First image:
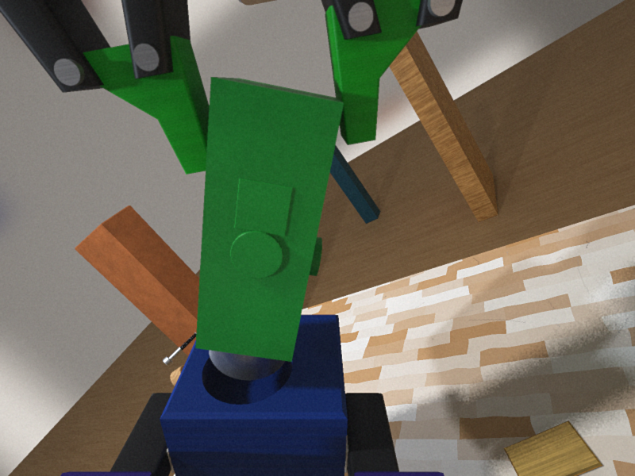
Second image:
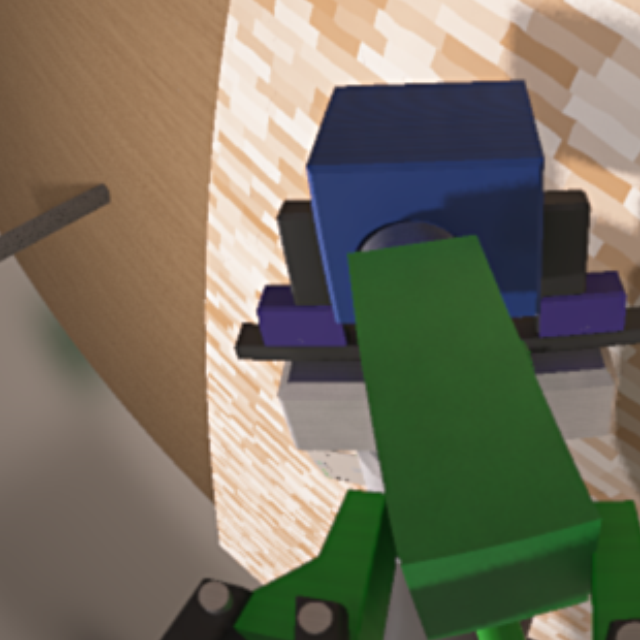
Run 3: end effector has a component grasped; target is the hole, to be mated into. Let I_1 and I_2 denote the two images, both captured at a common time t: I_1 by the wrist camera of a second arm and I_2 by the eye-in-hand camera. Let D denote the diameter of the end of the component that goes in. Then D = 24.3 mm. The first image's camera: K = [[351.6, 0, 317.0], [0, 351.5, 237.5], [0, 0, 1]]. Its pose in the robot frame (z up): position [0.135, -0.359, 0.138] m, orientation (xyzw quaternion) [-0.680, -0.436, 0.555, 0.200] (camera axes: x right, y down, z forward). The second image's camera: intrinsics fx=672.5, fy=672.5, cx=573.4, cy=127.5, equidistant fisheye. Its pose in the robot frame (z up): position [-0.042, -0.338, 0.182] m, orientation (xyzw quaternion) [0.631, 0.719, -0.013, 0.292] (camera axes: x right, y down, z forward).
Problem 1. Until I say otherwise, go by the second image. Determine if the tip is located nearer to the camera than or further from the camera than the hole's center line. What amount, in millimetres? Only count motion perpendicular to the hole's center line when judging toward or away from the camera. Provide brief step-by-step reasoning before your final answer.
The second image: tip at [409, 265], hole at [412, 269]
The first image: tip at [248, 351], hole at [248, 366]
Let g be the gap along the axis, d the offset away from the second image's camera, and s the offset to the right in the second image
s ≈ -0.7 mm
In the second image it looks -0.9 mm out along the axis: 0.63 g + 0.77 d = -0.9
In the first image it looks 4.4 mm out along the axis: 0.72 g - 0.65 d - 0.26 s = 4.4
Solving: g = 2.8 mm, d = -3.4 mm
=> nearer, 3.4 mm
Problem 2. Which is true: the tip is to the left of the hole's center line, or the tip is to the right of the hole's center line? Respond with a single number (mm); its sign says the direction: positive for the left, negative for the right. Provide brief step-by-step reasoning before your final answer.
Tip at [409, 265], hole at [412, 269]
Gap along the axis ≈ 2.8 mm
Pushed straight in, it lands at [410, 257]
Its miss has a component of 2.9 px to the left
Scale that way ≈ 4.42 px/mm
Offset = 2.9 / 4.42 = 0.7 mm
=> +0.7
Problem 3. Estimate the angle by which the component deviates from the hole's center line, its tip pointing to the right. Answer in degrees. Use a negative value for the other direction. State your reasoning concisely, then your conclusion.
Tip at [409, 265]
50 mm back along its center line: [458, 442]
If it were straight, that would be at [404, 452]
The difference has a component of 54.1 px to the right
At about 6.09 px/mm, that's 54.1 / 6.09 = 8.9 mm
Its rear end leans asin(8.9 / 50) = 10° that way, so its tip points to the left
=> -10
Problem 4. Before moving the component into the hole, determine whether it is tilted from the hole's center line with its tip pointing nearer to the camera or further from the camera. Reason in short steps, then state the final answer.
If it were straight, the component would be seen about 39° from end-on
It's seen about 37° from end-on
Its rear end leans 39 - 37 = 2° nearer to the camera, so its tip points further from the camera
=> further
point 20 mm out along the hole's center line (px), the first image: [242, 314]
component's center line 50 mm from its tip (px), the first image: [268, 203]
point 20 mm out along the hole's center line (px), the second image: [410, 331]
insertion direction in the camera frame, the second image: [-0.16, -0.46, 0.87]
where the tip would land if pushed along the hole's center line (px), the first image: [249, 358]
